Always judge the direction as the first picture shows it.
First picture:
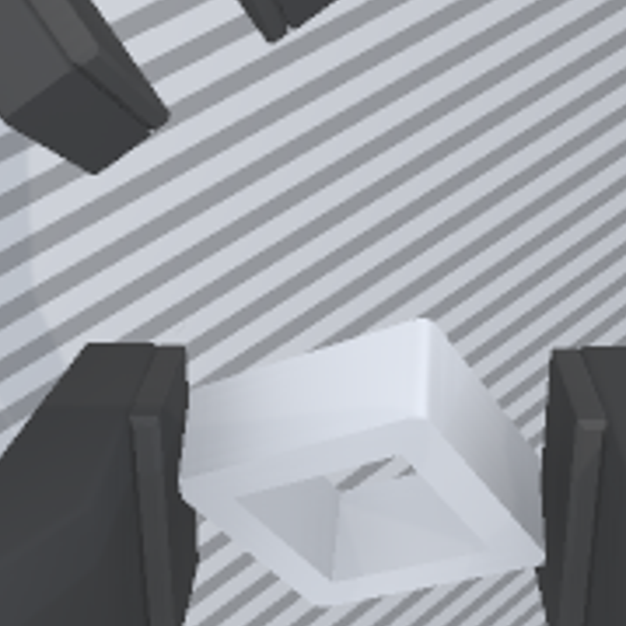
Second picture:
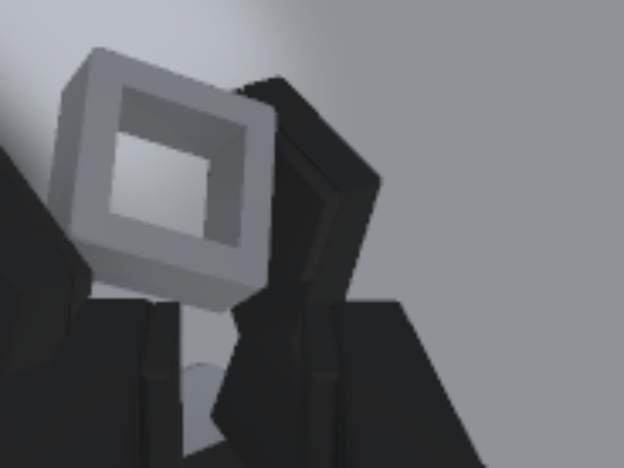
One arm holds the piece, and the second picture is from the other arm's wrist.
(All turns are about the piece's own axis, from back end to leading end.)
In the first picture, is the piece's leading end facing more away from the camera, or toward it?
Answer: Away
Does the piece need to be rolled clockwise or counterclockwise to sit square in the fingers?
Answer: Clockwise
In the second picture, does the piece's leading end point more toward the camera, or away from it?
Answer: Toward
